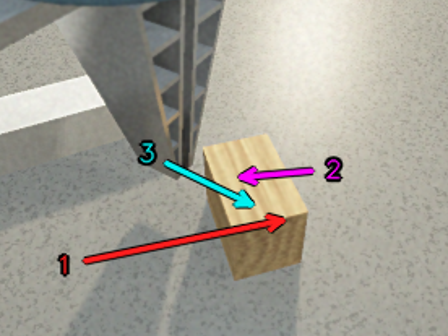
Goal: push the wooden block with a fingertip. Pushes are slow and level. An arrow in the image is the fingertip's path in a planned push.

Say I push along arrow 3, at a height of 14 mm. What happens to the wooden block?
It slides, and turns clockwise by about 20° (seen from above).
